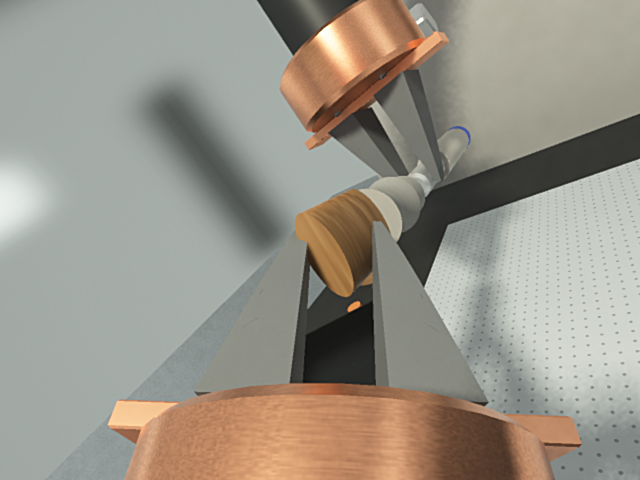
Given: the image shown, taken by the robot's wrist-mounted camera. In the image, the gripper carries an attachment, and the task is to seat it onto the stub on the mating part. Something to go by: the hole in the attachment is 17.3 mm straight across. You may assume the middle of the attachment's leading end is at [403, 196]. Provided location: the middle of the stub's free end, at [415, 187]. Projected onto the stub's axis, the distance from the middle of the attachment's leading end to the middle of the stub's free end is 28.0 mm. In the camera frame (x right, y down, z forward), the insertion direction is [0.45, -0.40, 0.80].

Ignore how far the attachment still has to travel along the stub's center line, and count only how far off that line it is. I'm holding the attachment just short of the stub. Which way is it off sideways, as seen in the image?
Right.
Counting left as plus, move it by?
1 mm
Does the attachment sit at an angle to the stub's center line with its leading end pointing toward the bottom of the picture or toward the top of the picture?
Down
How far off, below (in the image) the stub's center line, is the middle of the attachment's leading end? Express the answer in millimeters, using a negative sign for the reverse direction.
-4
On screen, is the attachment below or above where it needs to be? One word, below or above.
above
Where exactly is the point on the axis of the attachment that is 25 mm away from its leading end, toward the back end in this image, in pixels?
[388, 208]
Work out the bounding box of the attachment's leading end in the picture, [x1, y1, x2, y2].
[383, 175, 425, 217]
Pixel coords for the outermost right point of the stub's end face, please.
[425, 189]
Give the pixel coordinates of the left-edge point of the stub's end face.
[405, 186]
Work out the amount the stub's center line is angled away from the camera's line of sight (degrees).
23
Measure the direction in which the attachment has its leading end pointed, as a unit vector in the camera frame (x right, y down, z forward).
[0.46, -0.29, 0.84]
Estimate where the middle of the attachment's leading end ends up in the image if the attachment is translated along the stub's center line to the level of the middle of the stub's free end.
[417, 181]
